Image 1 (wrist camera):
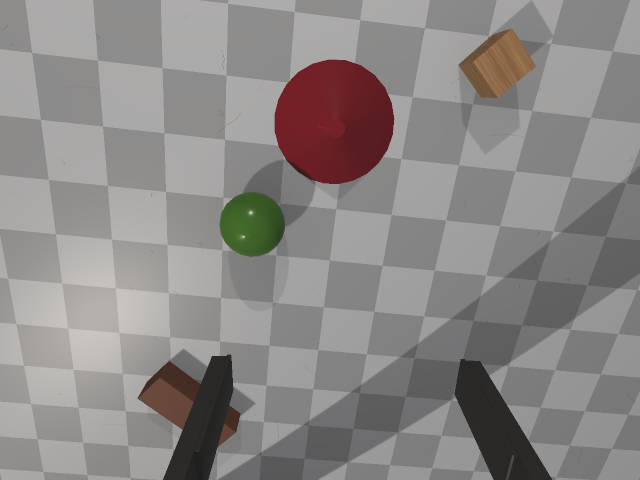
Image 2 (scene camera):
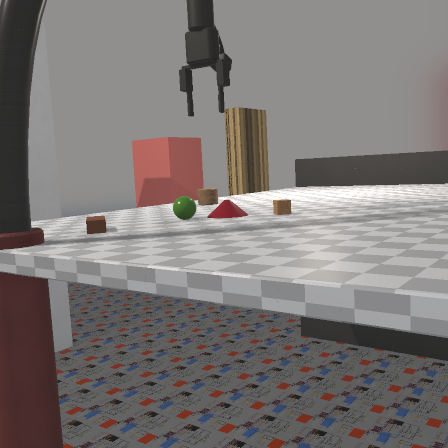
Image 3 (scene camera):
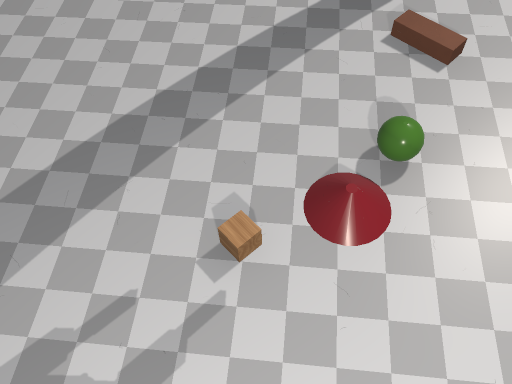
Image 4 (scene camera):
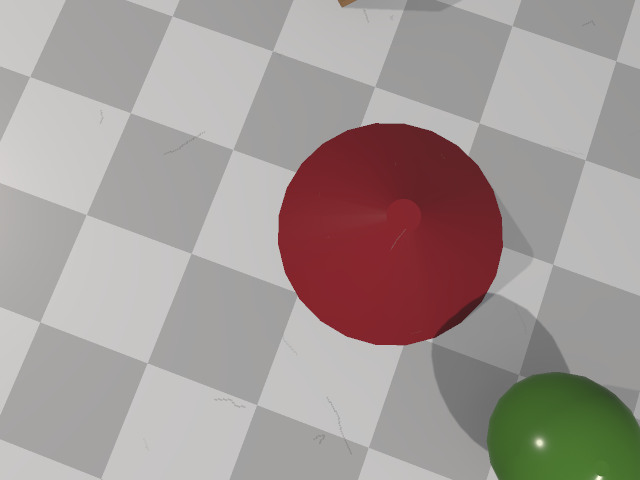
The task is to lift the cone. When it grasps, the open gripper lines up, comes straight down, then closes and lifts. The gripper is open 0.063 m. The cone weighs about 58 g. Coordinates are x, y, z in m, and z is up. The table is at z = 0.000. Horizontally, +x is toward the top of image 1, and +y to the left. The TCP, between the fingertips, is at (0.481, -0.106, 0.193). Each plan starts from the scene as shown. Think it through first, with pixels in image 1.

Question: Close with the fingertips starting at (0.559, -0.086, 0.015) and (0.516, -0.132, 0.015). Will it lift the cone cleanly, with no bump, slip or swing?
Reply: Open fingertips: (297, 85) and (367, 154)
Their height above the table: 0.015 m
Way in: clear.
The fingers overlap it by 0.016 m from their tips.
They meet a corner or a slope.
That's too steep for friction to hold.
Answer: No.

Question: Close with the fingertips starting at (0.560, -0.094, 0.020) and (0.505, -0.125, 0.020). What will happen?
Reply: Open fingertips: (310, 84) and (357, 172)
Their height above the table: 0.020 m
Way in: clear.
The fingers overlap it by 0.012 m from their tips.
They meet a corner or a slope.
That's too steep for friction to hold.
Answer: It slips out of the fingers as they lift.
